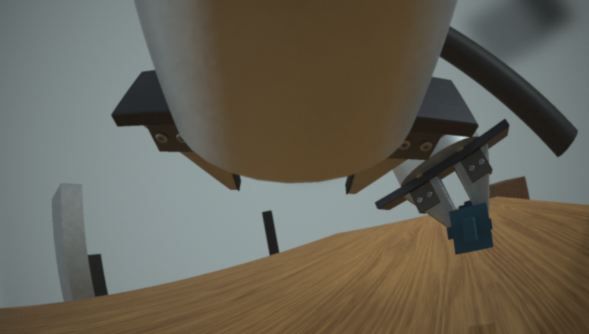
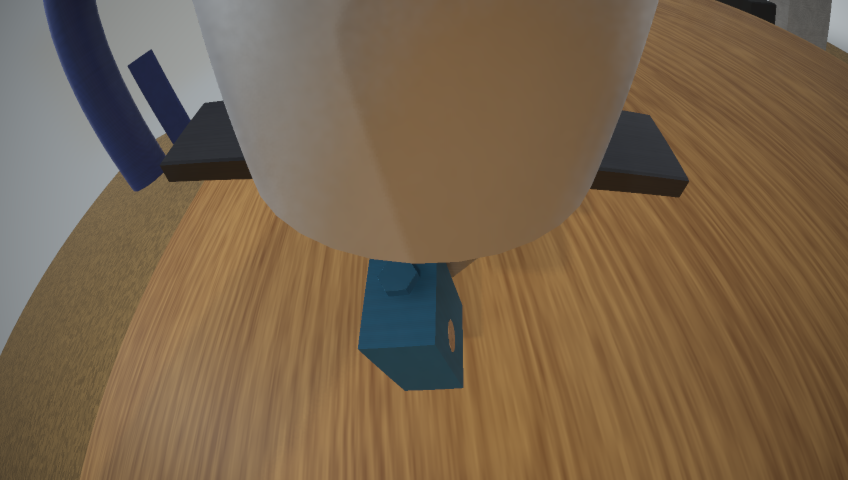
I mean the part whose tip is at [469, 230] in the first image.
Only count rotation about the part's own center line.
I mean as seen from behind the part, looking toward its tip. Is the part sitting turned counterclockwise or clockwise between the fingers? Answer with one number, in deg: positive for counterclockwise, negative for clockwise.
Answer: 15.8
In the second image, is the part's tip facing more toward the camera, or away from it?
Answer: away
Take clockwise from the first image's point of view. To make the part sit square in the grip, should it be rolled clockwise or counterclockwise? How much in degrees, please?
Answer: counterclockwise, 15.8 degrees
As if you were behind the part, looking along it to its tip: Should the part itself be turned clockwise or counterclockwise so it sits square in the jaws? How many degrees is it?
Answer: clockwise, 15.8 degrees
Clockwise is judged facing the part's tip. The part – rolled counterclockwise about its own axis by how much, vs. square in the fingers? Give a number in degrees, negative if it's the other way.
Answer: -15.8
